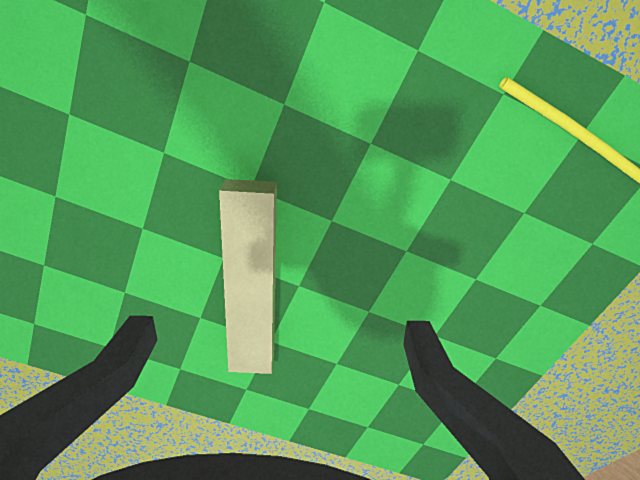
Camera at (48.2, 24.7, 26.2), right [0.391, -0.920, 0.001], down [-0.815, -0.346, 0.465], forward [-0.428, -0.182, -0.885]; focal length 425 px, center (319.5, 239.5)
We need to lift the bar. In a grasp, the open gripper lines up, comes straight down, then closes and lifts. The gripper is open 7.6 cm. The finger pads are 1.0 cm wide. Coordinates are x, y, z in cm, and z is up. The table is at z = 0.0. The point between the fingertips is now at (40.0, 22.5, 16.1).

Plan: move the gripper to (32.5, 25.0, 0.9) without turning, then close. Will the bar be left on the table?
No.

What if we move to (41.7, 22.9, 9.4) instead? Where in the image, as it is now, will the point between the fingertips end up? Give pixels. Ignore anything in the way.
(298, 195)

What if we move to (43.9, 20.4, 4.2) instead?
(363, 139)

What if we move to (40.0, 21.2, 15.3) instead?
(318, 327)

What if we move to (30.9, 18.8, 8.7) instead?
(295, 382)
